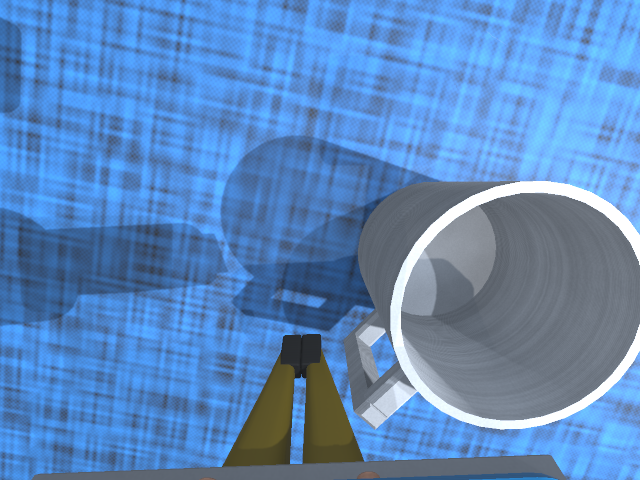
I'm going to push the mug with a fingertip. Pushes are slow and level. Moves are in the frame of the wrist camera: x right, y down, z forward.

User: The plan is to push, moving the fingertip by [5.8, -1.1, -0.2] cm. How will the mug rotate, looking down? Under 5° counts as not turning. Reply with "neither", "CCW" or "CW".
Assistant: neither
